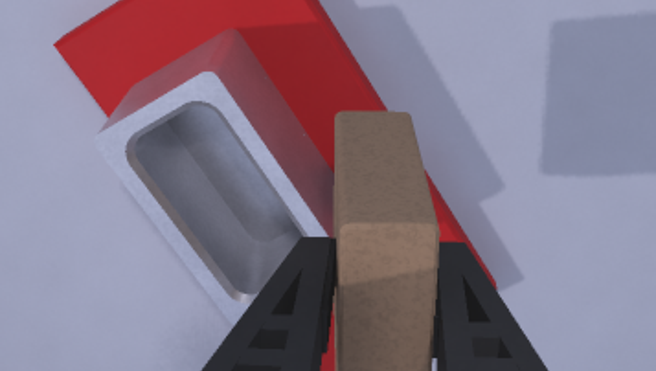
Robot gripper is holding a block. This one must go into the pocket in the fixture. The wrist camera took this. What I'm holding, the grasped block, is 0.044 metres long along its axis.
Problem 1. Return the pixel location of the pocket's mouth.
x=224, y=207
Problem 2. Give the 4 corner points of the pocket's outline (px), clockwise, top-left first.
x=124, y=147, x=204, y=100, x=320, y=264, x=242, y=304
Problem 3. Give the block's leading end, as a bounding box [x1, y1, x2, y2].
[336, 113, 407, 282]
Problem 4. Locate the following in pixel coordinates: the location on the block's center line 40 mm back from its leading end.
x=384, y=320
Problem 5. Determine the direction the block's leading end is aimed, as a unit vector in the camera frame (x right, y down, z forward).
[-0.04, -0.40, 0.91]
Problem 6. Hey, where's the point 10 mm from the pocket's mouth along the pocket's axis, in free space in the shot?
x=215, y=232
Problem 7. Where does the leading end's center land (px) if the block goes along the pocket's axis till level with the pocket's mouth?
x=372, y=179
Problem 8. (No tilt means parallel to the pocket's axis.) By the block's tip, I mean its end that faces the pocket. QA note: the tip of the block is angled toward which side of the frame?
Left
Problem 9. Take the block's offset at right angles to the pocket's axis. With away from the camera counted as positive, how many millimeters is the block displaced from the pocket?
-12.2 mm
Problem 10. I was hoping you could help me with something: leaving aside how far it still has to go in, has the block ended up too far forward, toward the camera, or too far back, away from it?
forward
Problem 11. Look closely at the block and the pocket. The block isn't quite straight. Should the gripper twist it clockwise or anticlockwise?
anticlockwise
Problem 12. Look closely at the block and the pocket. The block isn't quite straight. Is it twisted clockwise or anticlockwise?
clockwise
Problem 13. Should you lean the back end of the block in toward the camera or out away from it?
away
